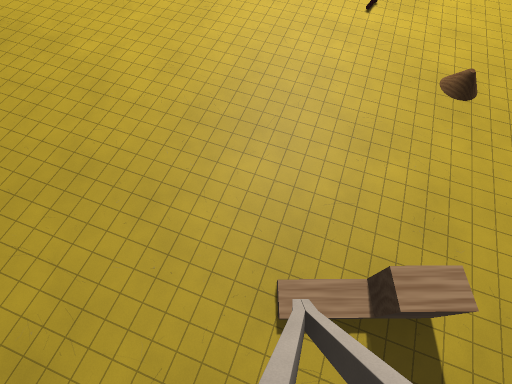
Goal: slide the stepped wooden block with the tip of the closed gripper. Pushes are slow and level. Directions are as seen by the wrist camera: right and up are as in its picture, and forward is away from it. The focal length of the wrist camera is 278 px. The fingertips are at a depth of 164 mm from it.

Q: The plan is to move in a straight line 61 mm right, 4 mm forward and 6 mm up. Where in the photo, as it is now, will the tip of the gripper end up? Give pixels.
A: (399, 296)

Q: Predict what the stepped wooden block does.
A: It slides along with almost no turn.

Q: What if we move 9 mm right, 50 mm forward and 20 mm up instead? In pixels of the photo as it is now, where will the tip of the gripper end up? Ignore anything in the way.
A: (301, 256)

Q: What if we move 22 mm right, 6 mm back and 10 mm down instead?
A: (340, 330)
